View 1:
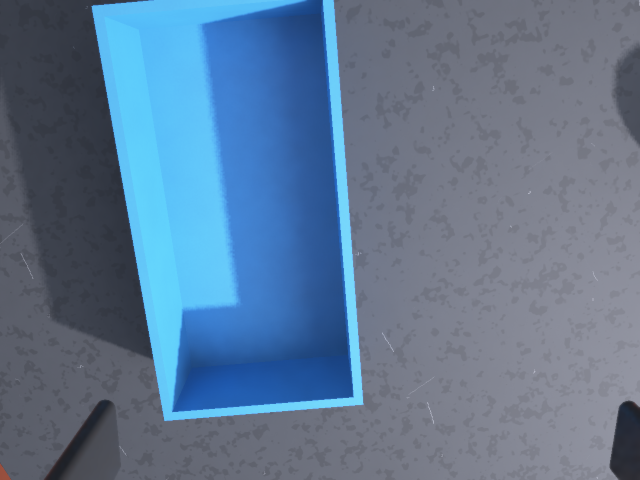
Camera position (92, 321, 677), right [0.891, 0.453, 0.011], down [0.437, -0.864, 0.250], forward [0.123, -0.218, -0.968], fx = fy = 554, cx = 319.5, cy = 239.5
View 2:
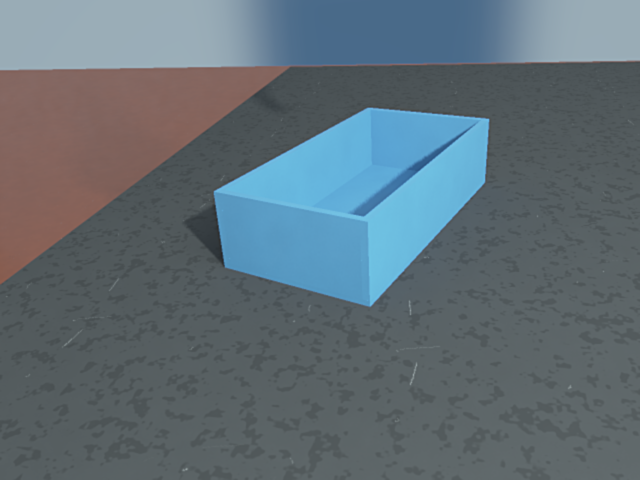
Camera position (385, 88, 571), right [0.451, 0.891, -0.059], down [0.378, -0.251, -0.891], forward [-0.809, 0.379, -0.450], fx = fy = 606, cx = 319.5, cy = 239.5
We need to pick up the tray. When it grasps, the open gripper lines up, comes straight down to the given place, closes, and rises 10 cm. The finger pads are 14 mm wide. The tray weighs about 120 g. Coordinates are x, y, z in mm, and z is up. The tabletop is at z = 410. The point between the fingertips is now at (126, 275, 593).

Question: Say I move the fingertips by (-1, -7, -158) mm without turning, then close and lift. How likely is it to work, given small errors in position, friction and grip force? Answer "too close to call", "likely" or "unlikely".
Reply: likely
